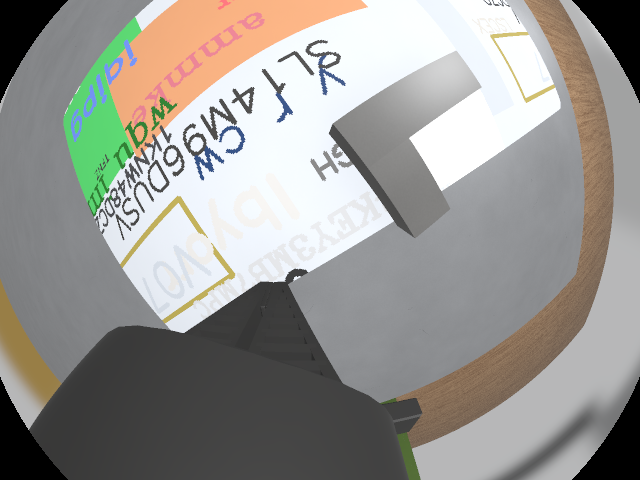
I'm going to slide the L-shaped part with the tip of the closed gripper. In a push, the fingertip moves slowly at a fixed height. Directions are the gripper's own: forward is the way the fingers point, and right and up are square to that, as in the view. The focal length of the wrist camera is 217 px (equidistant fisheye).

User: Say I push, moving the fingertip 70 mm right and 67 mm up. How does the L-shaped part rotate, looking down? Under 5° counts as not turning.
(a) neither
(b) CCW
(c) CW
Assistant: b

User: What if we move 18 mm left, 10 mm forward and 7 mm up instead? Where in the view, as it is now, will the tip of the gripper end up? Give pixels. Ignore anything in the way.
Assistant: [243, 269]

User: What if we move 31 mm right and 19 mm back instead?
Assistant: [338, 312]

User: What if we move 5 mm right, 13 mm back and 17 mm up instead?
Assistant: [276, 271]

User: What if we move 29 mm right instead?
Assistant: [330, 289]

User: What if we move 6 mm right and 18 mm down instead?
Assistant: [289, 318]

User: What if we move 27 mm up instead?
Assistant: [269, 240]
